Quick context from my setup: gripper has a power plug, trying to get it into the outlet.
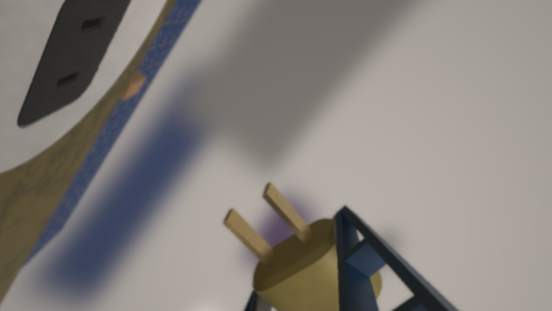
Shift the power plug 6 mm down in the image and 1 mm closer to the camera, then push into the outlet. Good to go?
Not yet. That move goes the wrong way. Tilt the power plug's rear end 13° up in the image, pivoting on its tip. Shift the power plug 6 mm up in the image and 1 mm closer to the camera. Then guide it straight in.

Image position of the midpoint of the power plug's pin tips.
[245, 201]

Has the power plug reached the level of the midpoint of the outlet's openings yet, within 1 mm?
no

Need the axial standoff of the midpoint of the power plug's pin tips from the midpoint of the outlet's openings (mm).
41

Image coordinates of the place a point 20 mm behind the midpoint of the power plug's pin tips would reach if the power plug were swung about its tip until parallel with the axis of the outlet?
[307, 243]

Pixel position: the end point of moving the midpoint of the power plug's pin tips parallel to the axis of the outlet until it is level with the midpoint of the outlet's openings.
[63, 78]
